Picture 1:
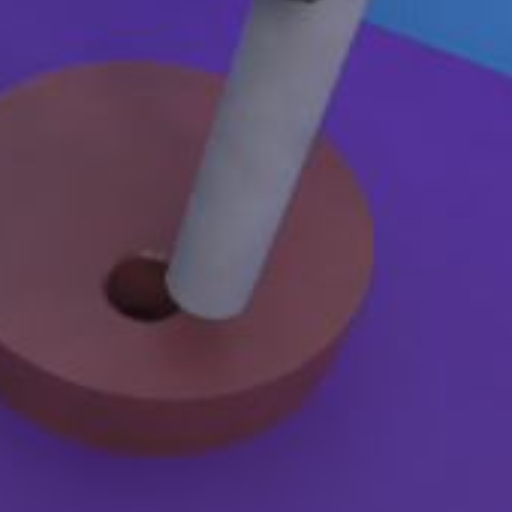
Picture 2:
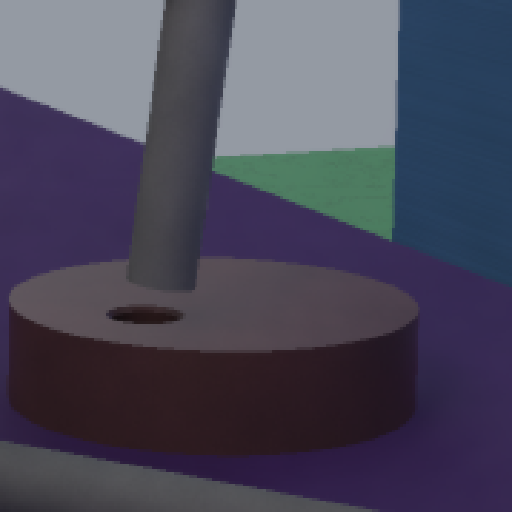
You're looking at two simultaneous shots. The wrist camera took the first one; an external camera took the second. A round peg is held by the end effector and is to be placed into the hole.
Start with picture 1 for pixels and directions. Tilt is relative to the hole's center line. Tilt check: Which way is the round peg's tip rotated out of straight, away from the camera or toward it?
The tip is rotated 5° toward the camera.
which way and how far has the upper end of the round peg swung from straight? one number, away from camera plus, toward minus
+5°
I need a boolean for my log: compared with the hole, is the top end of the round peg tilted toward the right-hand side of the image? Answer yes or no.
yes
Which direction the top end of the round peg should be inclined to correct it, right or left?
It should be inclined to the left.
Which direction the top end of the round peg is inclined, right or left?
It is inclined to the right.
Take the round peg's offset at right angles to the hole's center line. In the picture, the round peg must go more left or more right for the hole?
More left
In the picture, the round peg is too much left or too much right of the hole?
Too much right
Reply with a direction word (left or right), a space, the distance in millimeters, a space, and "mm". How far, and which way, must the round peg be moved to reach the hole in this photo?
left 11 mm
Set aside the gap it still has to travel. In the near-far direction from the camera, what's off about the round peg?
It's too near the camera.
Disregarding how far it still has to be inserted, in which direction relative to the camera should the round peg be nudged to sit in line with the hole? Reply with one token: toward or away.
away
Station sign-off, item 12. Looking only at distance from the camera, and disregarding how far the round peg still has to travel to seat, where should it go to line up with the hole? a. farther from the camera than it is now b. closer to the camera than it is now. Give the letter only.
a
